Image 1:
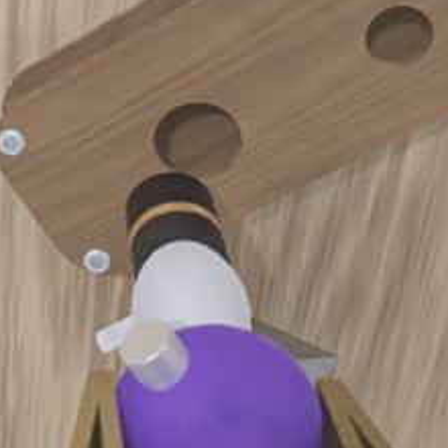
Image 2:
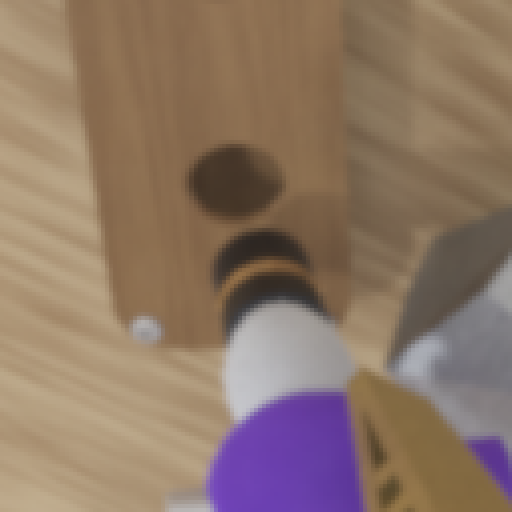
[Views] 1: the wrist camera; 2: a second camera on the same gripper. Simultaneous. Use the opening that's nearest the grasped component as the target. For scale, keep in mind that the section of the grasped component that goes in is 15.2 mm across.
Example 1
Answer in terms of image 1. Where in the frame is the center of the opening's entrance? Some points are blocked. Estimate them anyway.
(197, 142)
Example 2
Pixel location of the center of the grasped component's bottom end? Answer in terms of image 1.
(168, 206)
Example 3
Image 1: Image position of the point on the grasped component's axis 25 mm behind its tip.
(188, 301)
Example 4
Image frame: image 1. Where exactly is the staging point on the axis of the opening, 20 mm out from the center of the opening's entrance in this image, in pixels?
(201, 197)
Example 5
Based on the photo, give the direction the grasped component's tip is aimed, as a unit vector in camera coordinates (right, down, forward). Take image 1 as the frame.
[0.02, -0.50, 0.86]
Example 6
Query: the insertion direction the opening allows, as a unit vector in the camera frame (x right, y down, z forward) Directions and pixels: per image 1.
[0.13, -0.42, 0.90]
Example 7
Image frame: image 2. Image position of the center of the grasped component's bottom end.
(259, 267)
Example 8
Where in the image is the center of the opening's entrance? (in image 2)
(236, 185)
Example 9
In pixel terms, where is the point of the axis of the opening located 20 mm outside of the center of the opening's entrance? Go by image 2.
(235, 260)
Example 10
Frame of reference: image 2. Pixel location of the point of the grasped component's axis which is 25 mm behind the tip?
(286, 368)
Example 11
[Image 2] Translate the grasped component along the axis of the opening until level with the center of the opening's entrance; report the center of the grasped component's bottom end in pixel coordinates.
(258, 224)
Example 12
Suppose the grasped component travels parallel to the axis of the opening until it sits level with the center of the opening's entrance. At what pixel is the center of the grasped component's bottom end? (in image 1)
(167, 174)
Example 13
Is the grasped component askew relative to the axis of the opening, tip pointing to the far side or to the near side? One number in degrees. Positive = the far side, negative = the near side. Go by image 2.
+3
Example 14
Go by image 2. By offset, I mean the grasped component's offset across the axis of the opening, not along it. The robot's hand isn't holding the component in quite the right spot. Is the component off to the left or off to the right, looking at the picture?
It's off to the right.
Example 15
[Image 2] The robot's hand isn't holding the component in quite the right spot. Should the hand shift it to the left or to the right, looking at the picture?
It should shift it to the left.
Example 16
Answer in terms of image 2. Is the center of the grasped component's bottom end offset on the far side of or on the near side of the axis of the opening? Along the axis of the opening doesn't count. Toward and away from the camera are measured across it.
Far side
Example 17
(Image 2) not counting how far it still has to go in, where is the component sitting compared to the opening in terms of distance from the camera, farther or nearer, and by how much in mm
farther, 8 mm
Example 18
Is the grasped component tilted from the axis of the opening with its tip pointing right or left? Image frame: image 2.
Left
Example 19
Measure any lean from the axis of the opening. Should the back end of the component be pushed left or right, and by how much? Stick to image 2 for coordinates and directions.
Left, 8°
